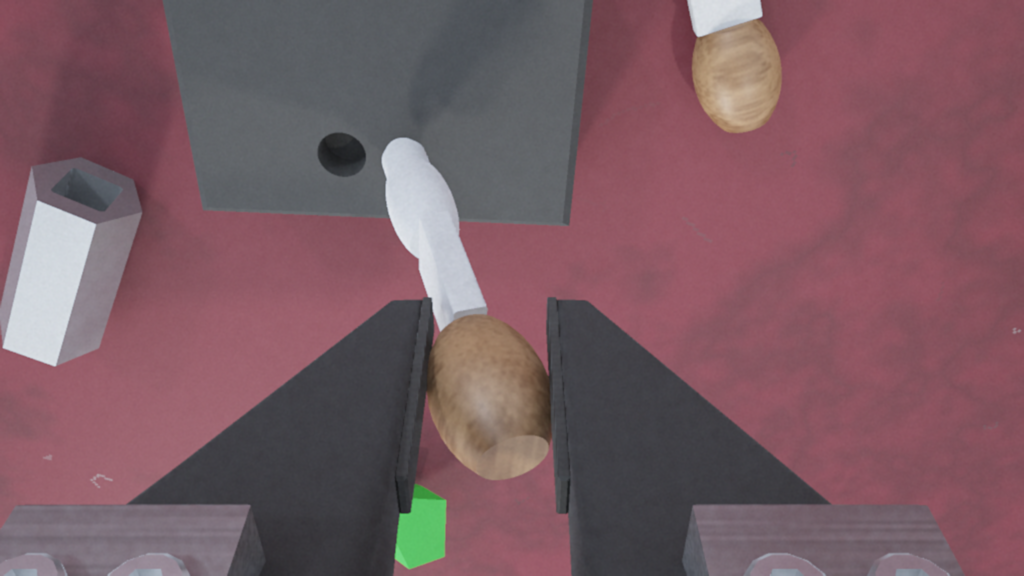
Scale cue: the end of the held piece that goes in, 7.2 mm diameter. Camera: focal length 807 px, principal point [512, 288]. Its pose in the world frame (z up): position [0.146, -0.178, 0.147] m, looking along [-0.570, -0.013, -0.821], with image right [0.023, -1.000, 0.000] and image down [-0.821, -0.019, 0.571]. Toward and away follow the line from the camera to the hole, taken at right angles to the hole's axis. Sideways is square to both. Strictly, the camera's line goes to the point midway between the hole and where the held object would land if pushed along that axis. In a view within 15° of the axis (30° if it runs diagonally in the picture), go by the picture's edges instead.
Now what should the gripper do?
Tilt the held piece's tail end 21 deg left and 5 deg to the near side, pivoting on its tip. Move the held piece 9.0 mm left and 6.2 mm to the far side. Then guide it straight in.
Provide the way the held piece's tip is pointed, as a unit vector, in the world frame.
[0.20, 0.31, -0.93]
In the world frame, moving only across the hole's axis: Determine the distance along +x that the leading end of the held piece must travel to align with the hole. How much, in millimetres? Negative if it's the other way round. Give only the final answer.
-2.6
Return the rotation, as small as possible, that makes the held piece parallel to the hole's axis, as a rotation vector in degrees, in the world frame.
[-18, 12, 0]
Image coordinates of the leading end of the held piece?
[401, 151]
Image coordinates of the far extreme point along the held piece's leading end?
[396, 164]
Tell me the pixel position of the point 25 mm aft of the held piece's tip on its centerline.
[438, 253]
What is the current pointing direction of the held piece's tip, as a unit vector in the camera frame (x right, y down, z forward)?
[-0.30, -0.70, 0.65]
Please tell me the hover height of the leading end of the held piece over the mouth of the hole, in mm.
3.6
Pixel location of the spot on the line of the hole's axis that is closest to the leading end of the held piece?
[338, 164]
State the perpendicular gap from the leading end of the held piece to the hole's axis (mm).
10.9
